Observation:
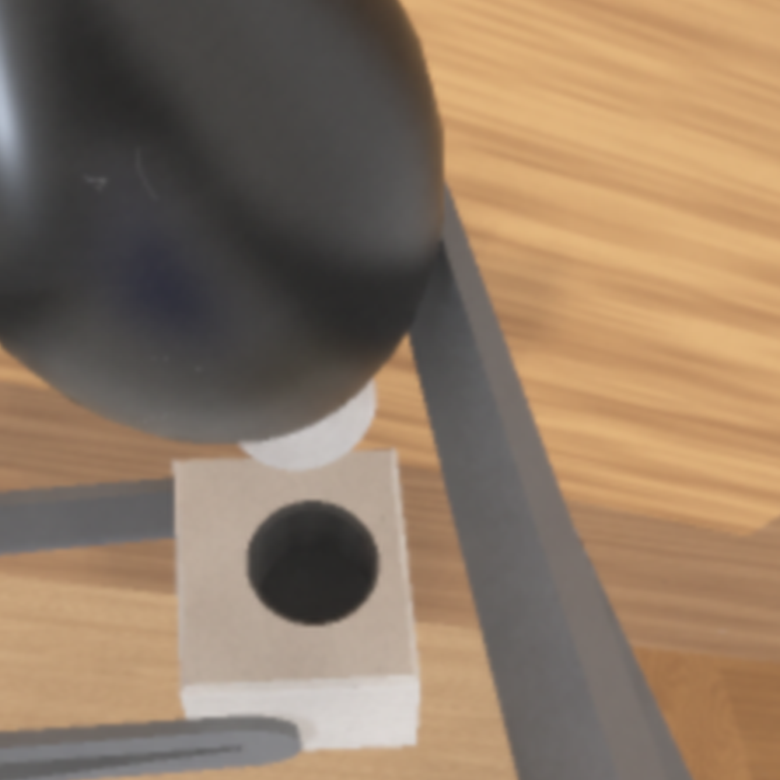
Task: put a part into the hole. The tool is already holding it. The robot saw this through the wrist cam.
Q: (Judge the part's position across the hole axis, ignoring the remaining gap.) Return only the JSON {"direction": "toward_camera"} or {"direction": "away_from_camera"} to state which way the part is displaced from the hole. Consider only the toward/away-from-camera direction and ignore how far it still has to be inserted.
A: {"direction": "toward_camera"}
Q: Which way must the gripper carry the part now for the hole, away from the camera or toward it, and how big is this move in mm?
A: Away from the camera, 6.9 mm.
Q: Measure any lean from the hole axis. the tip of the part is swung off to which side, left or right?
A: right
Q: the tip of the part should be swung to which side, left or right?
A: left
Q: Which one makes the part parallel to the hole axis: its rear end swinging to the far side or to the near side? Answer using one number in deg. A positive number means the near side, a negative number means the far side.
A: -1.3
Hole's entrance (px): (312, 562)
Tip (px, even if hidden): (302, 402)
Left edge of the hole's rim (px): (252, 564)
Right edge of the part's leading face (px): (374, 392)
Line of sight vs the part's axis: 27.9°
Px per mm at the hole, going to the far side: 7.1
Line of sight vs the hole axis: 22.2°
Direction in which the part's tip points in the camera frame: [0.30, 0.51, 0.81]
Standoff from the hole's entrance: 5.97 cm
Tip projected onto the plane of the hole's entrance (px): (315, 611)
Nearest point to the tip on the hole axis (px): (298, 344)
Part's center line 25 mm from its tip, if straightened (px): (294, 277)
